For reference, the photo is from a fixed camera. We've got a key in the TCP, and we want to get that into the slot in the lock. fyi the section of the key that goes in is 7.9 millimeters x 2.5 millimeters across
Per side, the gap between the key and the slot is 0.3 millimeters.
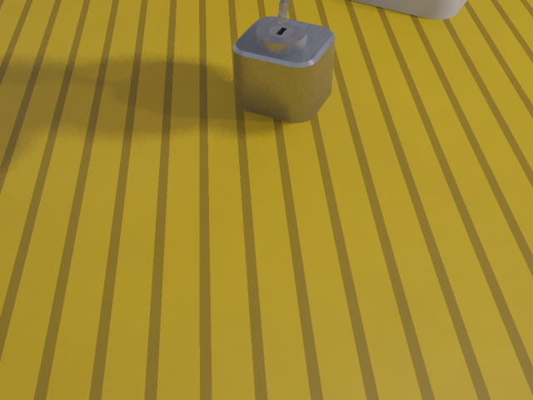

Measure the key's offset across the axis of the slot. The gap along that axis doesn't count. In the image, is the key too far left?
Yes
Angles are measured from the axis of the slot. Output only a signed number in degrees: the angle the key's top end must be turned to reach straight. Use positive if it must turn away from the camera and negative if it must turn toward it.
-17
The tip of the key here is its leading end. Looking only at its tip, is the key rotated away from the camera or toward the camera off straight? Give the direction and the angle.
Toward the camera, 17°
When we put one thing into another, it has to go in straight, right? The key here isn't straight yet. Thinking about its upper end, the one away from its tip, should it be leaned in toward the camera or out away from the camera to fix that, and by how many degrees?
In toward the camera, 17 degrees.
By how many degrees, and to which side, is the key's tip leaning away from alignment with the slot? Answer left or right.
10 degrees, left
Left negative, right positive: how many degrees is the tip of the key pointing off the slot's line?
-10°
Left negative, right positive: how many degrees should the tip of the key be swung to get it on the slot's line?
10°
